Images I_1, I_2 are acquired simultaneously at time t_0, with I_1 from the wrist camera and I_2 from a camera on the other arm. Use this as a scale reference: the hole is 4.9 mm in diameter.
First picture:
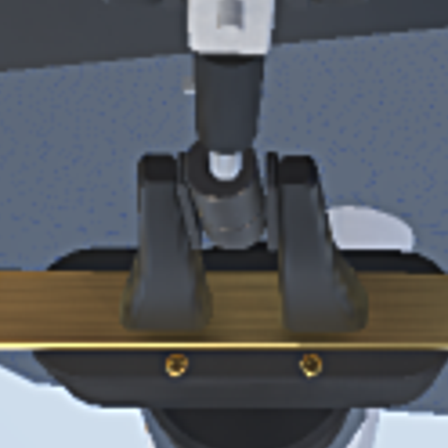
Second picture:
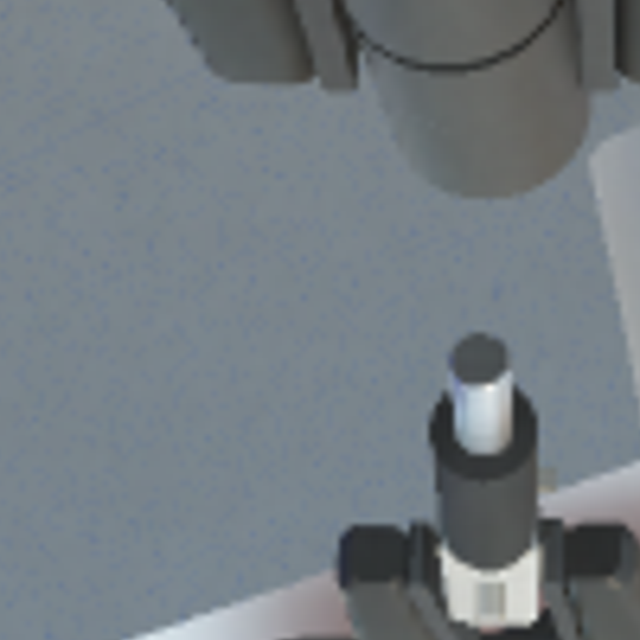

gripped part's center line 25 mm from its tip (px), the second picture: (486, 467)
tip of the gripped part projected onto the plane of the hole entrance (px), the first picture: (238, 211)
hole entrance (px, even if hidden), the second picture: (491, 111)
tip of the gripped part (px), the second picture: (479, 360)
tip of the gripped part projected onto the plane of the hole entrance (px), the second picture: (434, 234)
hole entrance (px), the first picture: (220, 165)
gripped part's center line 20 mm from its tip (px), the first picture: (227, 111)
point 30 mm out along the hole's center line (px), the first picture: (199, 91)

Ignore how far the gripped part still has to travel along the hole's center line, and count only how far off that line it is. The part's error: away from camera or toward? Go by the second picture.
Toward the camera.
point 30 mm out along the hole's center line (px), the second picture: (540, 297)
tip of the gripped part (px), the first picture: (225, 166)
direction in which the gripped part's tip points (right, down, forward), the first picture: [-0.13, 0.41, 0.90]
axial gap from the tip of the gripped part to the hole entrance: 21.4 mm

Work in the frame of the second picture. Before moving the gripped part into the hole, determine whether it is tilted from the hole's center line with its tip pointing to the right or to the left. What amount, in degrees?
6° right

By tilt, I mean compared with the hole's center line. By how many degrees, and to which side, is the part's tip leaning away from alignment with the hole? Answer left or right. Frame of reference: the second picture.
6 degrees, right
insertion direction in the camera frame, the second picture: [-0.05, -0.41, -0.91]

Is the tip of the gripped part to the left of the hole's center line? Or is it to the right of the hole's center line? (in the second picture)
left

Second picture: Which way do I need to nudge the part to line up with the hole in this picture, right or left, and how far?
Right, 5.5 mm

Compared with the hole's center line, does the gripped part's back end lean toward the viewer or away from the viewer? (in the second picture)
away

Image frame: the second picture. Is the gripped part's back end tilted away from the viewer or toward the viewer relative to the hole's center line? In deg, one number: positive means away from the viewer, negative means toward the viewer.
2
